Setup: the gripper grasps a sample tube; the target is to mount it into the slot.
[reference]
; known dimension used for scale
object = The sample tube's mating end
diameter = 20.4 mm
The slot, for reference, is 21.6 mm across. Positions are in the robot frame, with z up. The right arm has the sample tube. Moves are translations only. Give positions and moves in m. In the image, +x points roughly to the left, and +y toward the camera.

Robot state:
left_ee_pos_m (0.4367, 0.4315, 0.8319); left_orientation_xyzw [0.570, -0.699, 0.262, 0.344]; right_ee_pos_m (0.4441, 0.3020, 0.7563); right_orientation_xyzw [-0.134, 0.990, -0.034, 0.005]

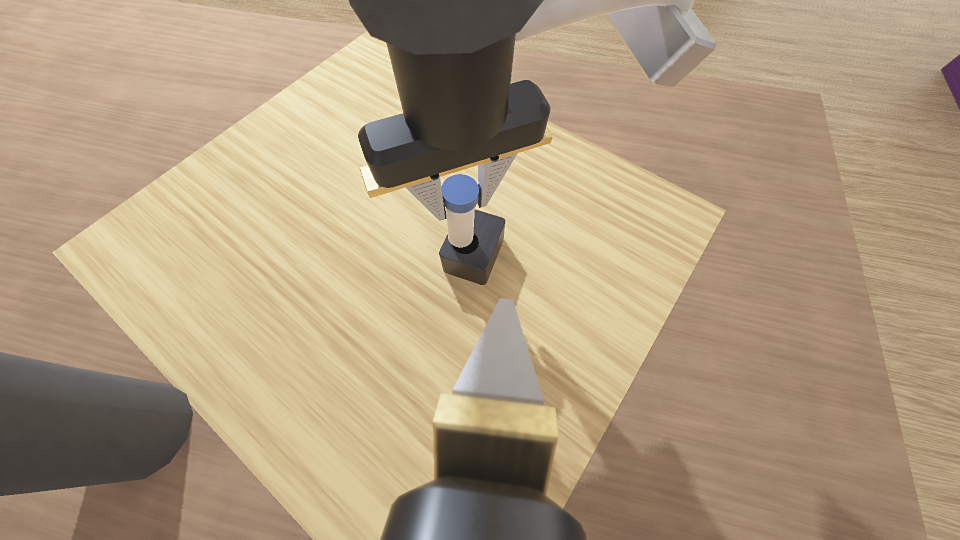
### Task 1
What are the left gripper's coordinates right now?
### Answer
(0.4367, 0.4315, 0.8319)
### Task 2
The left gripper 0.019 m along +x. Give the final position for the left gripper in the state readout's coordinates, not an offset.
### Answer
(0.4557, 0.4315, 0.8319)
